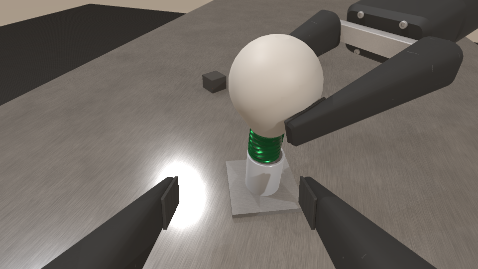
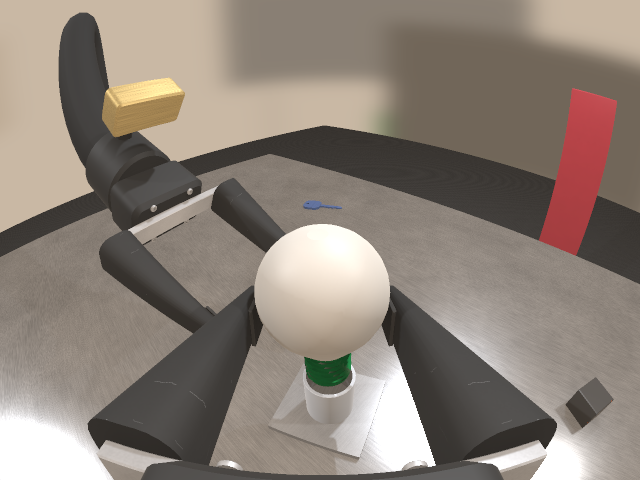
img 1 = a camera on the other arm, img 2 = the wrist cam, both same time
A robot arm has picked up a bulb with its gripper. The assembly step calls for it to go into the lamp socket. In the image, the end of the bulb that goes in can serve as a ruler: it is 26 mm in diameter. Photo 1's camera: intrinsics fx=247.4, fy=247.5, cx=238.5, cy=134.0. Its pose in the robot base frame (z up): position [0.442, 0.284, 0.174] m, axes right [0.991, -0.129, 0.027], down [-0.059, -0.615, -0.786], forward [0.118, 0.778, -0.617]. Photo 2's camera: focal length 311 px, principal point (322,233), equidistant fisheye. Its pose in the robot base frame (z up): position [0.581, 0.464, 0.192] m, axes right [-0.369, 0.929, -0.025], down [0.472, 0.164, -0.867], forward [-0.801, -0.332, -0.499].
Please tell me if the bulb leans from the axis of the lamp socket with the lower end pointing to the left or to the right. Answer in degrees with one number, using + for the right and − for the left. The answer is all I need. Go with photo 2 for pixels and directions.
+2
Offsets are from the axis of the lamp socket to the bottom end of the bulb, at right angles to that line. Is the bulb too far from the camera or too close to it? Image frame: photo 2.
Too far from the camera, by 2.8 mm.
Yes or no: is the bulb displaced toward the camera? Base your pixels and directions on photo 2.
No
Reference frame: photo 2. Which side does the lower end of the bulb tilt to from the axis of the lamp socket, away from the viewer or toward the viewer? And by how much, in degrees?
1° away
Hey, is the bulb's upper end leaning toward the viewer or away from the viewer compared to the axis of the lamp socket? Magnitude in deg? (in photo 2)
1° toward
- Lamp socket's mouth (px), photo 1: (266,152)
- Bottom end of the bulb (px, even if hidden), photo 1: (263,152)
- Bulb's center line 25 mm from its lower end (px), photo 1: (267,127)
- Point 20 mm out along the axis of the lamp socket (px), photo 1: (268,133)
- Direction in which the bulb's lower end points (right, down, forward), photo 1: [-0.05, 0.77, 0.64]
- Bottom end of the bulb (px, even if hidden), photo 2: (328,369)
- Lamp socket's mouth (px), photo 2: (329,375)
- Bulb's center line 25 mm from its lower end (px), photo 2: (326,342)
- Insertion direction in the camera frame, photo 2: [0.03, 0.87, 0.50]
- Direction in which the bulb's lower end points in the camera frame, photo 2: [0.06, 0.86, 0.51]
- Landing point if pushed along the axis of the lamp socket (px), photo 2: (328,371)
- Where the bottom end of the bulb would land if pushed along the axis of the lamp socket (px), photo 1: (263,154)
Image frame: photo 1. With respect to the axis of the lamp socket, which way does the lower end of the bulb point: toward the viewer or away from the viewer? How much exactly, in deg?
1° away
